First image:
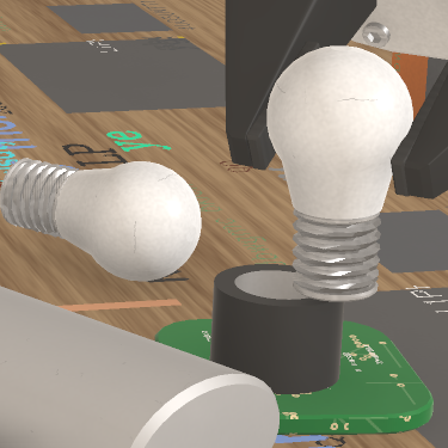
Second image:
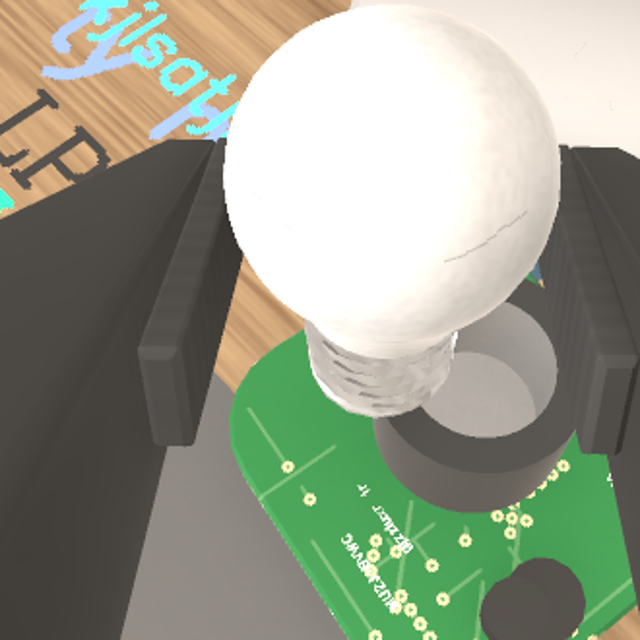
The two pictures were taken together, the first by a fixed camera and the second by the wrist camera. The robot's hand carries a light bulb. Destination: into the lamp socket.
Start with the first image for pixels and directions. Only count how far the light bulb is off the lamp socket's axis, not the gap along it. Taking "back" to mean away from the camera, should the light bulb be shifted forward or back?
back

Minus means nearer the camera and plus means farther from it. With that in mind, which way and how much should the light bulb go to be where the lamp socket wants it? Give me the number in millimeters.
+4.2 mm

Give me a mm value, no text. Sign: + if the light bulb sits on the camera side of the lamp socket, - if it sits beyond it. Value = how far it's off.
4.2

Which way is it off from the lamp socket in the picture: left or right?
Right

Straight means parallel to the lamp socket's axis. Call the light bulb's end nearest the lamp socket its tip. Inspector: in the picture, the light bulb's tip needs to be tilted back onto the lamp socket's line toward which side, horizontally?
Left

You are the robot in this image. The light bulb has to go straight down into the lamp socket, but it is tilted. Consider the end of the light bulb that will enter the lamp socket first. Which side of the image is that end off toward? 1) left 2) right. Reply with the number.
2

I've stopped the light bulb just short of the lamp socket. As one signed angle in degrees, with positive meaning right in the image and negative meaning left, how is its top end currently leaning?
-2°
